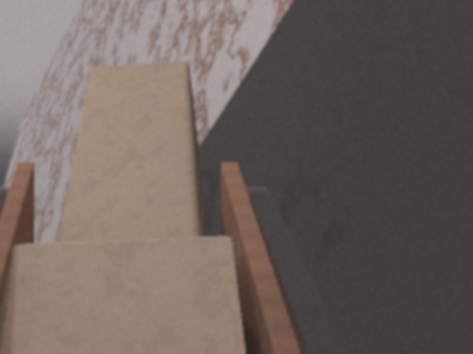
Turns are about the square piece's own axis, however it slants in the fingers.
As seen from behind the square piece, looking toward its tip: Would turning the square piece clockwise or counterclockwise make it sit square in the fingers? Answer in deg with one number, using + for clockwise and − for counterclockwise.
+7
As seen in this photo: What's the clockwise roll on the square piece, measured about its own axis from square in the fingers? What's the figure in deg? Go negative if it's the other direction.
-7
